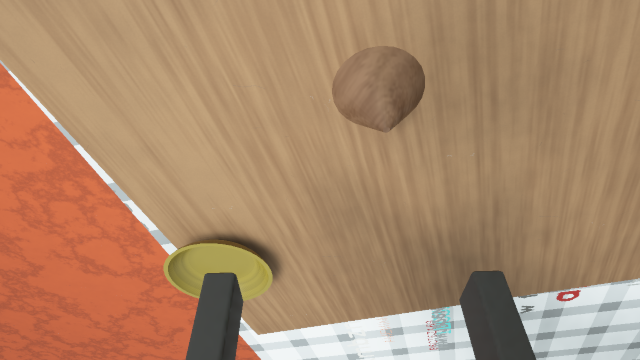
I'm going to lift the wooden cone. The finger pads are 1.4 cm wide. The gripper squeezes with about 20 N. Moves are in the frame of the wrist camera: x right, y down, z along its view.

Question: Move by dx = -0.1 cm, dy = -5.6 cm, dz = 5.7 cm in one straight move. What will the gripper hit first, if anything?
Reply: Nothing
